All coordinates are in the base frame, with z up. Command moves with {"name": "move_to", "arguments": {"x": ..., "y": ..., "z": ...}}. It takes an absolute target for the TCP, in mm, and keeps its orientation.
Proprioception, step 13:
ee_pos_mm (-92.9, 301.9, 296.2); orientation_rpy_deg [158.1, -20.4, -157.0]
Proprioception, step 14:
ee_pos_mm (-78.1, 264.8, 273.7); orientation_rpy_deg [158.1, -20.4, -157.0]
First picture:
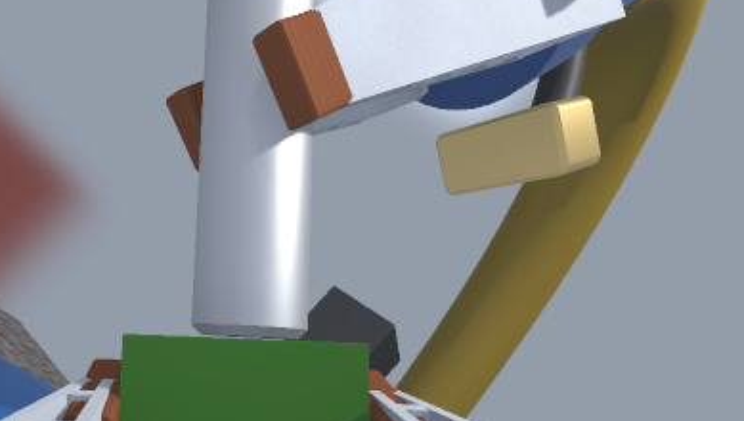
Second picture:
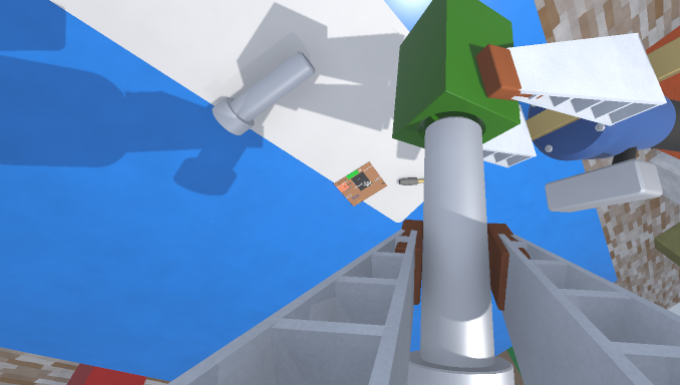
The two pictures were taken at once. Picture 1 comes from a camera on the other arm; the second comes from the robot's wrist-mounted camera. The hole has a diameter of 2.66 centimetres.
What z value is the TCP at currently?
273.7 mm
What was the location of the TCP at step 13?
(-92.9, 301.9, 296.2)
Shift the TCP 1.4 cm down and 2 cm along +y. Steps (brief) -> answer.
Now at (-78.1, 264.8, 273.7)
Move by (0.0, 20.0, -14.0)
x: -78.1 + 0.0 = -78.1
y: 264.8 + 20.0 = 284.8
z: 273.7 - 14.0 = 259.7
=> {"name": "move_to", "arguments": {"x": -78.1, "y": 284.8, "z": 259.7}}
